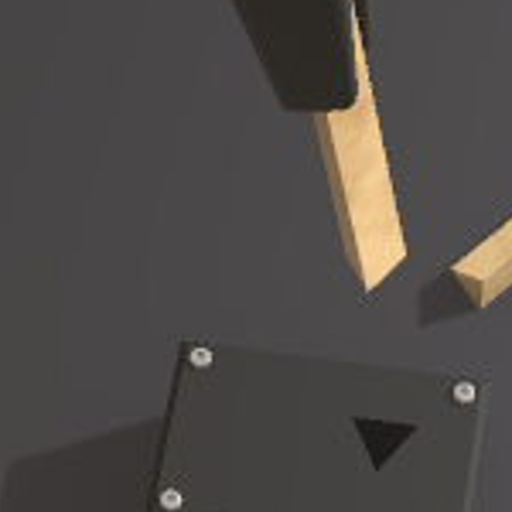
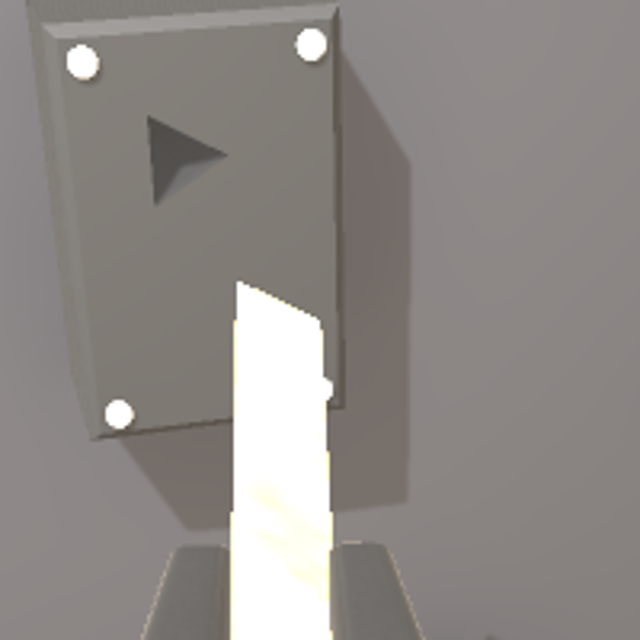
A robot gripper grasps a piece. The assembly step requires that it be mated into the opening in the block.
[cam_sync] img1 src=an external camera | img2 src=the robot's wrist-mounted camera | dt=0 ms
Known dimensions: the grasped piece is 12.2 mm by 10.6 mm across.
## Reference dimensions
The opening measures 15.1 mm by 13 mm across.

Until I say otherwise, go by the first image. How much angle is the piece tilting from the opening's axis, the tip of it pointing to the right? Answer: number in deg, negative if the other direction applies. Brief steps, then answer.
Tip at [373, 269]
30 mm back along its center line: [347, 153]
If it were straight, that would be at [377, 181]
The difference has a component of 30.6 px to the left
At about 5.26 px/mm, that's 30.6 / 5.26 = 5.8 mm
Its rear end leans asin(5.8 / 30) = 11° that way, so its tip points to the right
Answer: 11
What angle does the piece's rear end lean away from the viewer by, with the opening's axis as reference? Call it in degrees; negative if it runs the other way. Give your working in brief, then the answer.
Tip at [373, 269]
30 mm back along its center line: [347, 153]
If it were straight, that would be at [377, 181]
The difference has a component of 31.1 px away from the viewer
At about 4.33 px/mm, that's 31.1 / 4.33 = 7.2 mm
Its rear end leans asin(7.2 / 30) = 14° that way, so its tip points toward the viewer
Answer: 14
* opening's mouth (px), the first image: [382, 437]
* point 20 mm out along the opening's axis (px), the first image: [384, 391]
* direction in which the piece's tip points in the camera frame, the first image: [0.19, 0.65, 0.73]
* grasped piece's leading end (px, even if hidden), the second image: [265, 319]
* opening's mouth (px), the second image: [177, 160]
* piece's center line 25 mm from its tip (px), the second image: [266, 439]
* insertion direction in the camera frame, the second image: [-0.25, -0.52, 0.82]
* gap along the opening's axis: 66.4 mm
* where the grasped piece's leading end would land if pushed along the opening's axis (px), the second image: [178, 180]
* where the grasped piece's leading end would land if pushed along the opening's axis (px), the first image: [367, 435]
